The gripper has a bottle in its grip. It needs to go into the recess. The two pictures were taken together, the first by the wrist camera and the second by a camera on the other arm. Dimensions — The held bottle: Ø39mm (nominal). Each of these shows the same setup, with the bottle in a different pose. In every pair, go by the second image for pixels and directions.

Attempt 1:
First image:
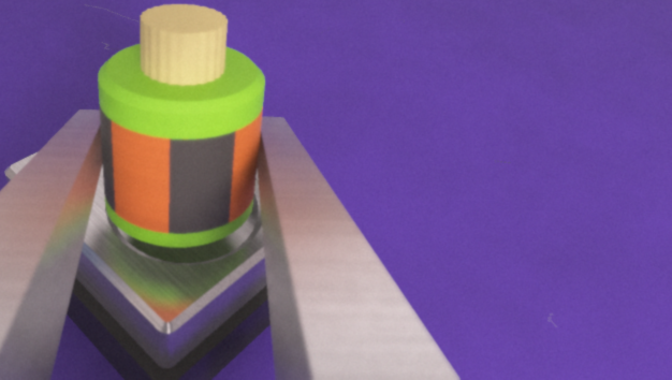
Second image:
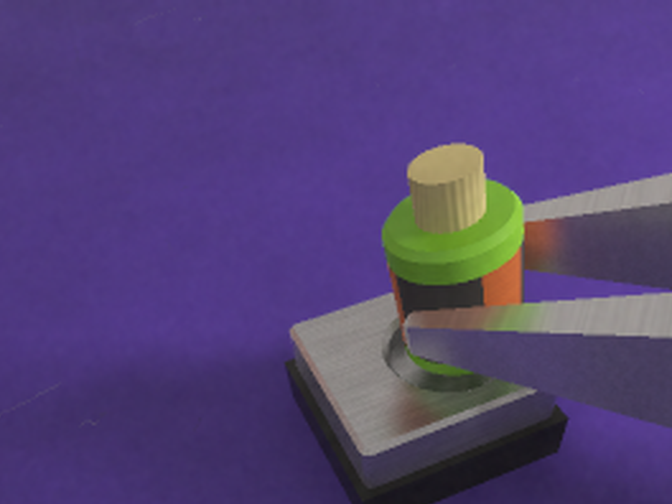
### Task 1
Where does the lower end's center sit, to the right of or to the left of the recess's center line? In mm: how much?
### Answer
6 mm right
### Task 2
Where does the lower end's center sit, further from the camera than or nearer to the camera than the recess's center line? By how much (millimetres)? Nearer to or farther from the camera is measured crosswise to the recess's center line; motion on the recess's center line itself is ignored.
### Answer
3 mm nearer

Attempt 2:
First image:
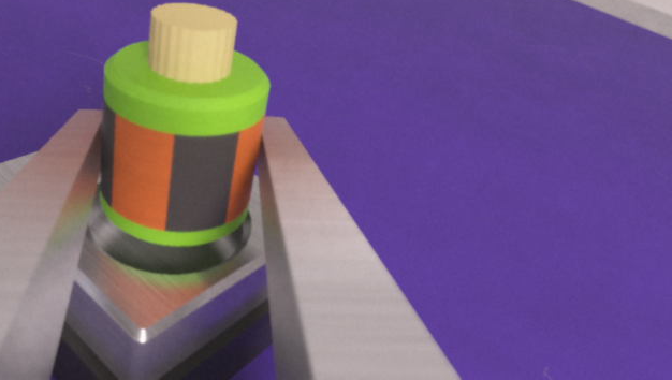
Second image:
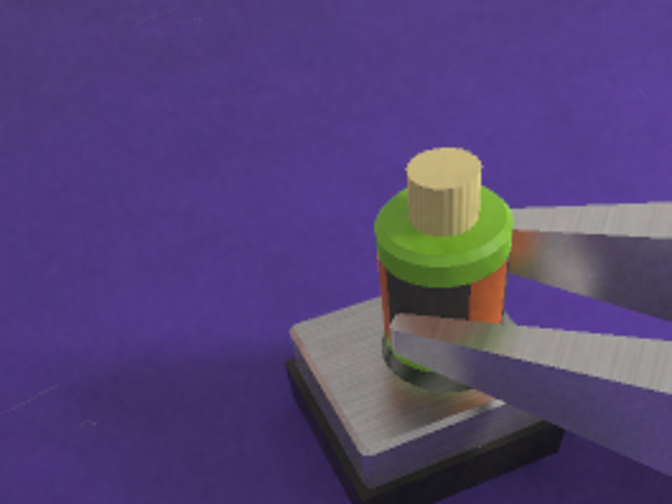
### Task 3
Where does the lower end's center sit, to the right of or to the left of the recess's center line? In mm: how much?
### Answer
2 mm left
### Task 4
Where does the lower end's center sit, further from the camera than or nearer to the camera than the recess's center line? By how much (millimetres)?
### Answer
2 mm further

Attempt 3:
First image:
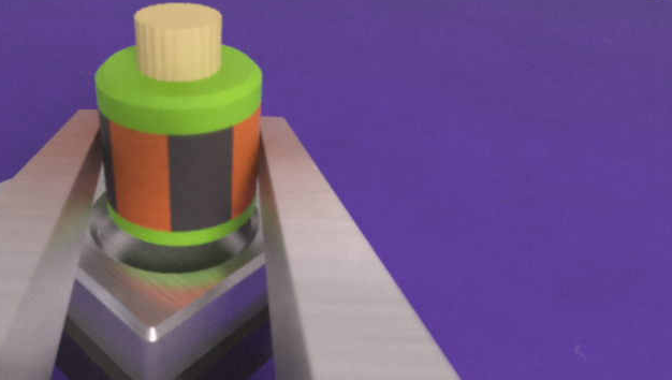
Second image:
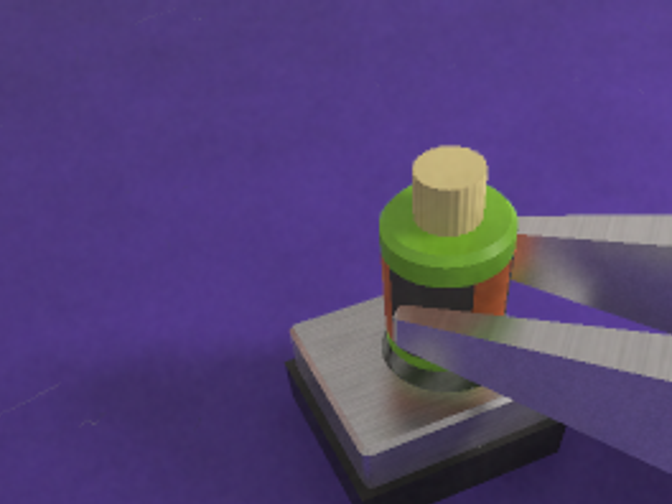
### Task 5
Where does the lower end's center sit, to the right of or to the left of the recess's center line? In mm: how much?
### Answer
1 mm left
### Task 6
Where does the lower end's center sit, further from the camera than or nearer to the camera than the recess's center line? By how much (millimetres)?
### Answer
2 mm further

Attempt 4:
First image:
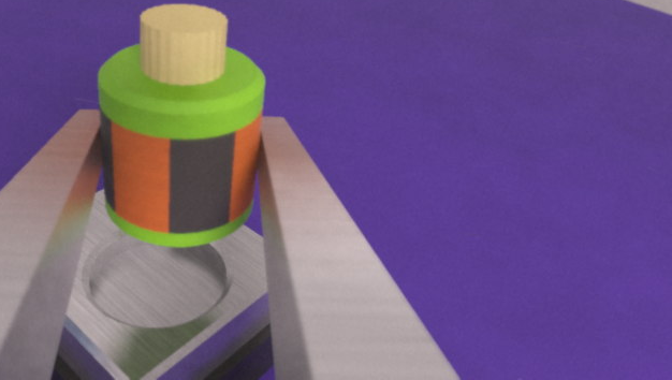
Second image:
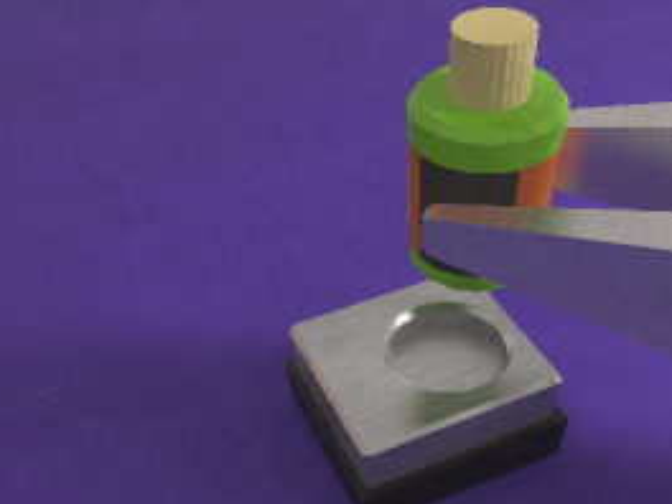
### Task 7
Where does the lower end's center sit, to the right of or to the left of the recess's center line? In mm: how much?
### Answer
7 mm right
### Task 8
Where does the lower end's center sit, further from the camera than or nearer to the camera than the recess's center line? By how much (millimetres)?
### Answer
5 mm further

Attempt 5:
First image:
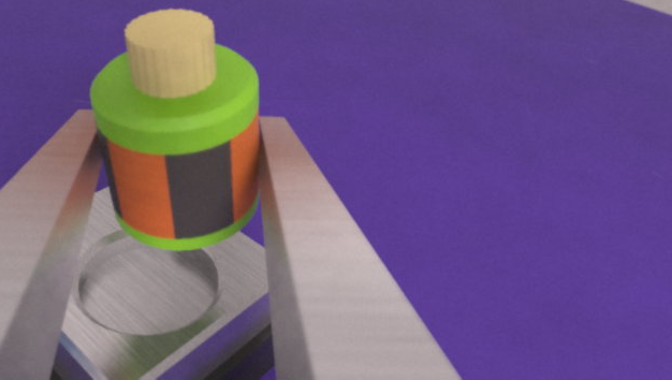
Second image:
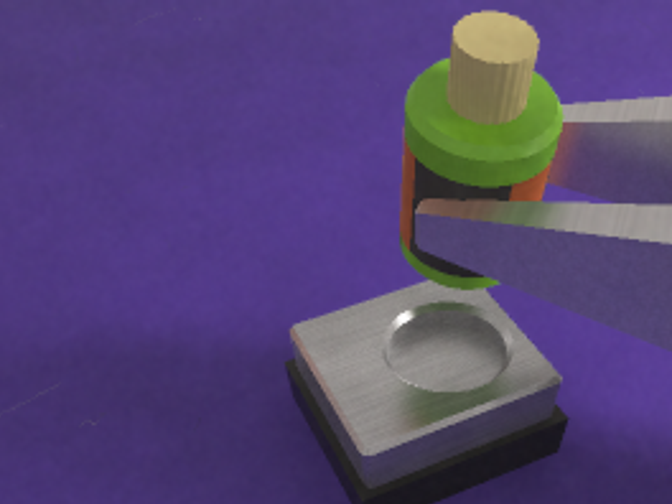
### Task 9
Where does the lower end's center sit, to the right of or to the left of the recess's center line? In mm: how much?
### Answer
3 mm right
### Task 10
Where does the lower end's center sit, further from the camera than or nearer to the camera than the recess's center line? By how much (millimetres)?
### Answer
10 mm further

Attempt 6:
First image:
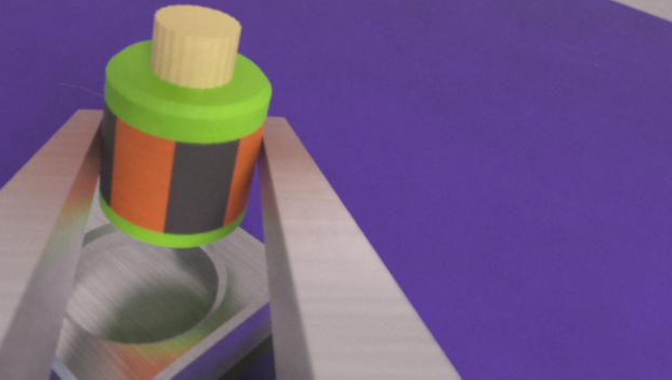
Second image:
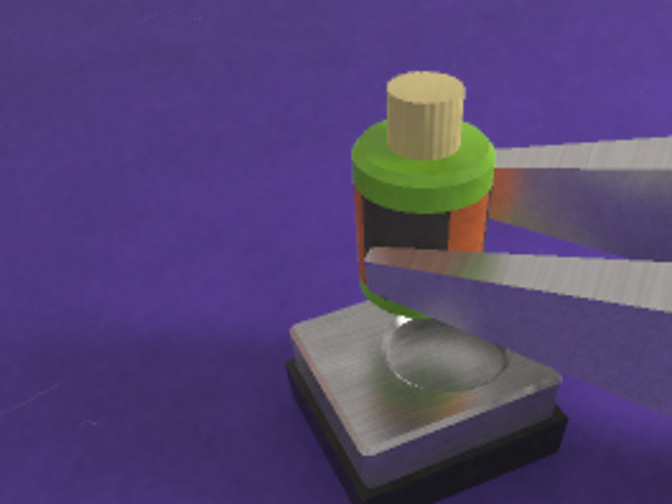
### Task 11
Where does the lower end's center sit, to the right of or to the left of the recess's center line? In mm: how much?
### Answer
10 mm left
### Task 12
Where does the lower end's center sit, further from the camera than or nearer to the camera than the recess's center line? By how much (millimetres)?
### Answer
10 mm further
